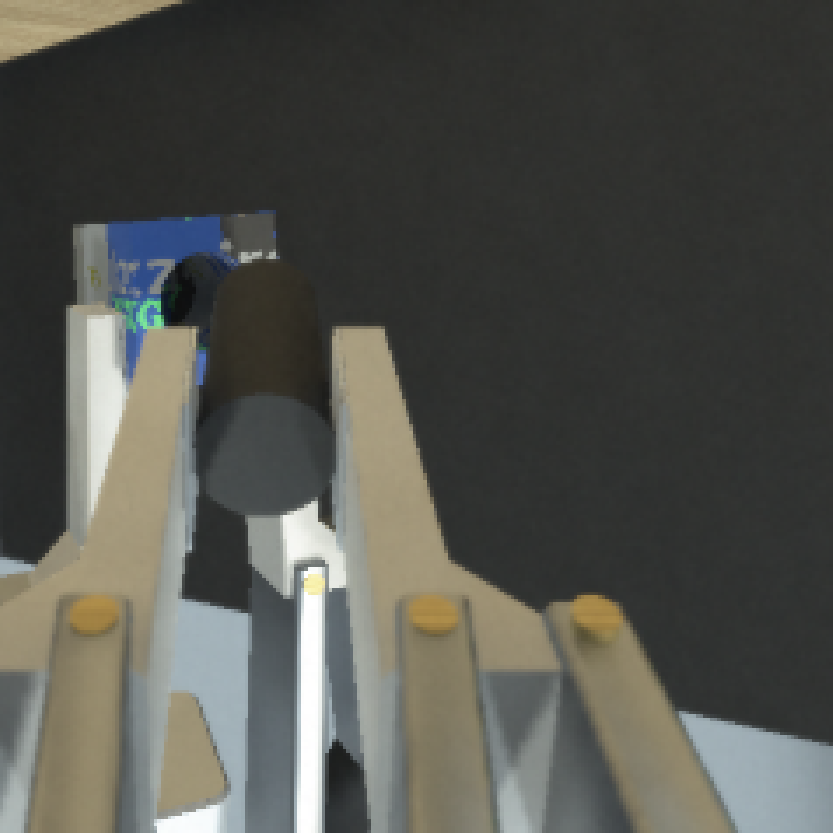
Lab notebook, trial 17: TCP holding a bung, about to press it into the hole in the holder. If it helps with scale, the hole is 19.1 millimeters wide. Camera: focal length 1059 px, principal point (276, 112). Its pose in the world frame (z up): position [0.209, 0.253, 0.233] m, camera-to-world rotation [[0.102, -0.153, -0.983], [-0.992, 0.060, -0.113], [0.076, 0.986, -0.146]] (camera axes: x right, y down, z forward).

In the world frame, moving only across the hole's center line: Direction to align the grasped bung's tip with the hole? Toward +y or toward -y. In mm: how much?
3.9 mm +y

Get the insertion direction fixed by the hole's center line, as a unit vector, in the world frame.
[-0.97, 0.25, -0.05]

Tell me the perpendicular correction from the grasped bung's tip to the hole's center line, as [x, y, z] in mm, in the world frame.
[1.0, 3.9, 0.2]

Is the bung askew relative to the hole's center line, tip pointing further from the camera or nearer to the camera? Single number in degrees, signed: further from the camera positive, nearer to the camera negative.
+14.7

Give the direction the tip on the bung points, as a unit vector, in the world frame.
[-0.88, -0.12, -0.45]

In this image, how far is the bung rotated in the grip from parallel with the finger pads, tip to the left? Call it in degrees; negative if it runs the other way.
0.0

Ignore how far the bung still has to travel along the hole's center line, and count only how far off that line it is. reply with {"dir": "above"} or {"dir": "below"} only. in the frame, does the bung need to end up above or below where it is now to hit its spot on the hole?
{"dir": "below"}

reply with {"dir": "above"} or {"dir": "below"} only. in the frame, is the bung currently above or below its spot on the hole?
{"dir": "above"}

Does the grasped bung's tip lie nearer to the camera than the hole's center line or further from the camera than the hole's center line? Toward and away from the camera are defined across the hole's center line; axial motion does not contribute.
further

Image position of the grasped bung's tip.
(265, 304)

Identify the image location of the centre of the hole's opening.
(208, 300)

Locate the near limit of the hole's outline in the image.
(161, 292)

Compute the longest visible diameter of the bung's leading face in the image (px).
102

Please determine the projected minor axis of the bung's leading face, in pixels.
90

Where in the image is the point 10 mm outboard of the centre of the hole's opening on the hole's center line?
(224, 303)

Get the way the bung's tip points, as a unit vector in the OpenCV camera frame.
[-0.01, -0.32, 0.95]

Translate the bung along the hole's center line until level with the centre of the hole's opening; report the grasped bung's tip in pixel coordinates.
(228, 298)

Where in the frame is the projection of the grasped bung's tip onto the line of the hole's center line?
(243, 307)
